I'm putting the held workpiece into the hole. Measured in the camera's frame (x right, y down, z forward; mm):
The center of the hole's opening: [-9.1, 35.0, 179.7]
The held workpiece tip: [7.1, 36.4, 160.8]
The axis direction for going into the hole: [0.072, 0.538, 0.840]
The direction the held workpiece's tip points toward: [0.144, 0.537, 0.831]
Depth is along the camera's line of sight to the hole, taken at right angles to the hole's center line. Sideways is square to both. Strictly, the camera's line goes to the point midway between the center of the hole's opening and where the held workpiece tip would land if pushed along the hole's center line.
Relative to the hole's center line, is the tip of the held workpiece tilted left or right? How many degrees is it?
4° right
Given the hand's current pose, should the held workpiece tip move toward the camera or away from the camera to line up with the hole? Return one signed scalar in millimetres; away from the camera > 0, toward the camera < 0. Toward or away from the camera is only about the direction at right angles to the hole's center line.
15
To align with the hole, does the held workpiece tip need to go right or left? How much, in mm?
15 mm left
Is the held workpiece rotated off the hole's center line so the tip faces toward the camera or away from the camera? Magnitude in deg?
1° toward
